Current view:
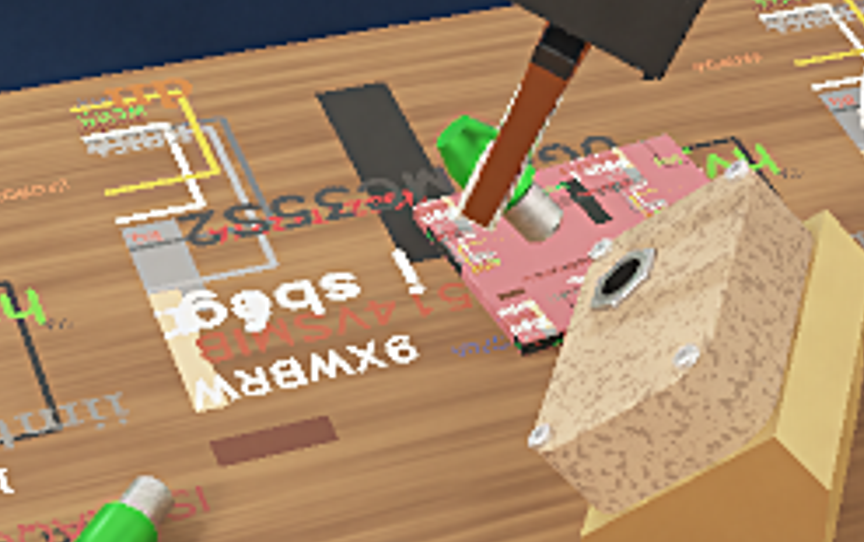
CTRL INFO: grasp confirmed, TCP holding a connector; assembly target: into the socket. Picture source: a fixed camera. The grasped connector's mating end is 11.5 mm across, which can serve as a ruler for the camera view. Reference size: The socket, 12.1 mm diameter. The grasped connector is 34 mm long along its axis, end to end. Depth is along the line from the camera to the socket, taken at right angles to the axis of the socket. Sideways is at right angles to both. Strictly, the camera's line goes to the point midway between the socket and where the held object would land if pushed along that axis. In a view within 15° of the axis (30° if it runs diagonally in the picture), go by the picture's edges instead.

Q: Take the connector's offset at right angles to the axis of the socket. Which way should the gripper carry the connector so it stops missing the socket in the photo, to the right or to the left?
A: It should carry it to the right.

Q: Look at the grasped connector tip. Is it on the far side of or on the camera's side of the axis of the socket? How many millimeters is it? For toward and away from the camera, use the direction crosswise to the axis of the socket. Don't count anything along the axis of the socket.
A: Can't tell exactly from this view: somewhere between 9 mm to the camera's side and 1 mm to the far side. A closer look or another angle would help.
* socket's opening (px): (620, 277)
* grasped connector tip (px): (549, 230)
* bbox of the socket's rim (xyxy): [602, 258, 639, 295]
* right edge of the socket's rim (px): (638, 259)
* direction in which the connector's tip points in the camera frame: [0.60, 0.64, 0.48]
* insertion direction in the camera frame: [0.60, 0.64, 0.48]

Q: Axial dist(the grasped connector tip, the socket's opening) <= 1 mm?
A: no
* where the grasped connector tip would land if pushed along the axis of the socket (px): (609, 291)
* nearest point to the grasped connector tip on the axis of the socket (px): (561, 215)
